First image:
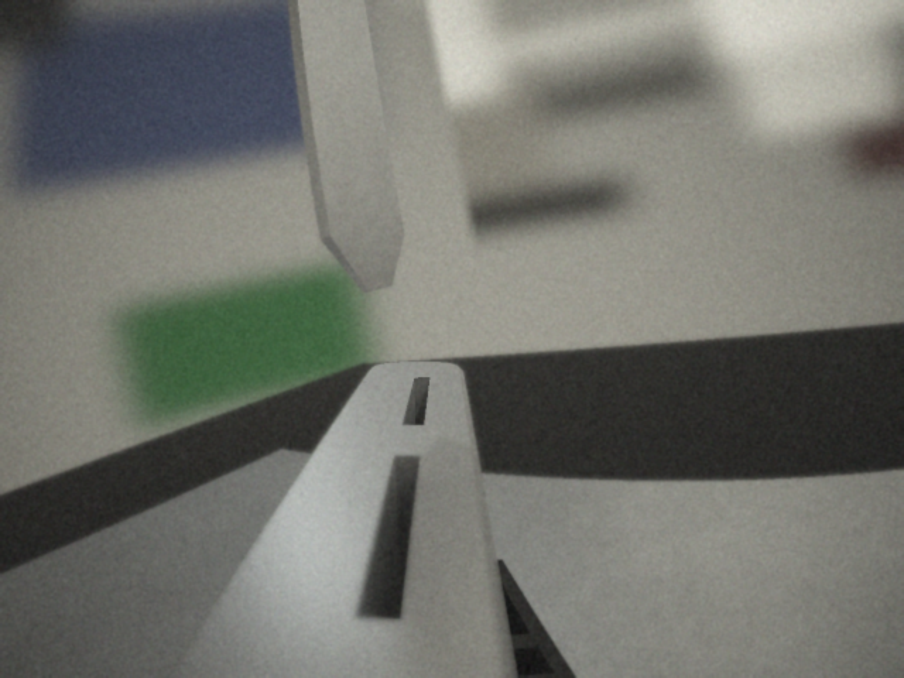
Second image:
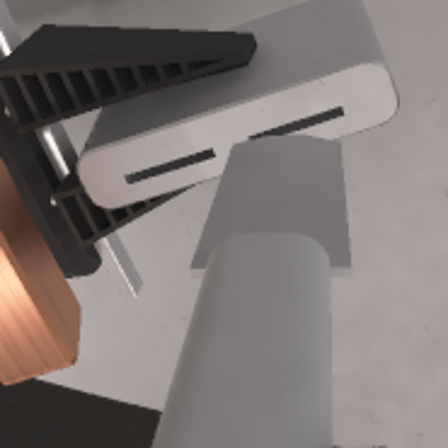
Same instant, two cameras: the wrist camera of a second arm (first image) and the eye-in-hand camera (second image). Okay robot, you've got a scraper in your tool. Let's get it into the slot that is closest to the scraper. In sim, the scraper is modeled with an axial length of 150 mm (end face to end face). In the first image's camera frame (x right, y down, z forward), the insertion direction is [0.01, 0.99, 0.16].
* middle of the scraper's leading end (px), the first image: [378, 289]
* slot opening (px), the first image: [418, 397]
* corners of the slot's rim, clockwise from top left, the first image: [414, 377], [430, 377], [424, 425], [402, 425]
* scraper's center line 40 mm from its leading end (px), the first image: [337, 44]
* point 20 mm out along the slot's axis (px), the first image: [416, 266]
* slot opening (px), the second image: [296, 126]
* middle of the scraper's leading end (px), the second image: [288, 136]
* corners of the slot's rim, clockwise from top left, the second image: [247, 136], [341, 105], [345, 115], [251, 145]
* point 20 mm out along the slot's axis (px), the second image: [298, 162]
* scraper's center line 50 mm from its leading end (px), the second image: [277, 217]
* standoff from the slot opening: 16.6 mm
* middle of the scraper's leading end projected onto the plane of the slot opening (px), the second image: [286, 108]
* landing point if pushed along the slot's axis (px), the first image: [382, 398]
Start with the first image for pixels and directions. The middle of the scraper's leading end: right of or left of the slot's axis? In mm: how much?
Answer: left, 5.6 mm
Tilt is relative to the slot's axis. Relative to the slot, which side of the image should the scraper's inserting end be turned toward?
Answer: Left
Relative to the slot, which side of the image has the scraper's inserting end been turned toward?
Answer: Right
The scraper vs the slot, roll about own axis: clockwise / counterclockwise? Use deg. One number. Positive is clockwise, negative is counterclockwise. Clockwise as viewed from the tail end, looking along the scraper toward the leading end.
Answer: +17
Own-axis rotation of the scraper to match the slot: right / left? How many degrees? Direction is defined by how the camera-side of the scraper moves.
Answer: right, 17 deg
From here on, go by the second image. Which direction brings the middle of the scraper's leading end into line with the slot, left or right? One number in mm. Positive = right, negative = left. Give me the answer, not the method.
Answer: +2.1
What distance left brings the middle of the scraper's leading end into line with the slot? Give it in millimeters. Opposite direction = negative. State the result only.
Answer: -2.1
